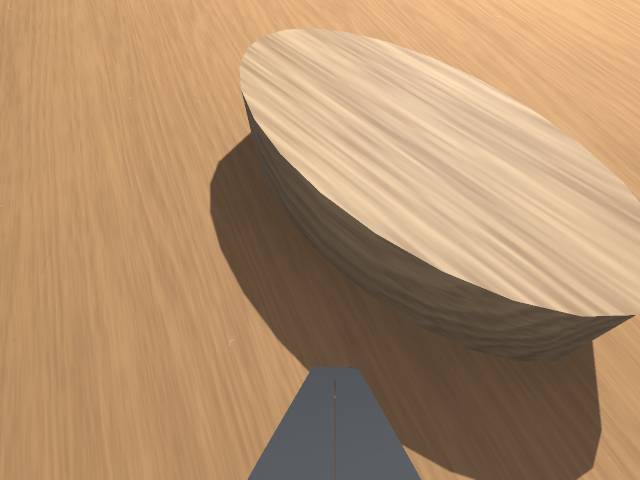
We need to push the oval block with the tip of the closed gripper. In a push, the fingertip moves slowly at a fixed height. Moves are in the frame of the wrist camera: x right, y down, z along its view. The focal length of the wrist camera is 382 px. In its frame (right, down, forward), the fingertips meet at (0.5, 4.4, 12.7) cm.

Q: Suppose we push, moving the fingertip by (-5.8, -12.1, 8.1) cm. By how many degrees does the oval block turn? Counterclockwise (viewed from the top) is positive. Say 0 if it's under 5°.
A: 0
